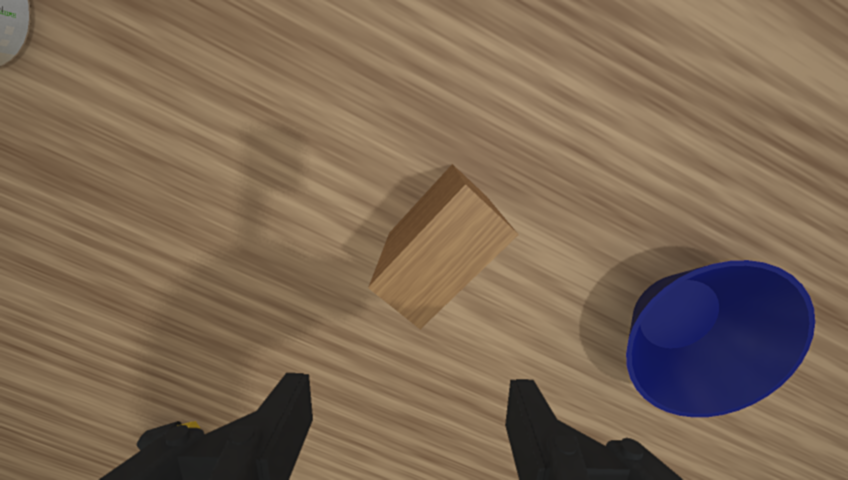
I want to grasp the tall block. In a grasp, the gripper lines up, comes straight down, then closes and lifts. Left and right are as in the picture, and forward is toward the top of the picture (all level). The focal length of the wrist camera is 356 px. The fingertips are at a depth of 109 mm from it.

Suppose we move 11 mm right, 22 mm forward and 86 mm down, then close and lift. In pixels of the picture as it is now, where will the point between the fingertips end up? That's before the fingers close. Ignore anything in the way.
(439, 243)

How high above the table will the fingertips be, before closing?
63 mm

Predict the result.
It's held firmly, and lifts cleanly.
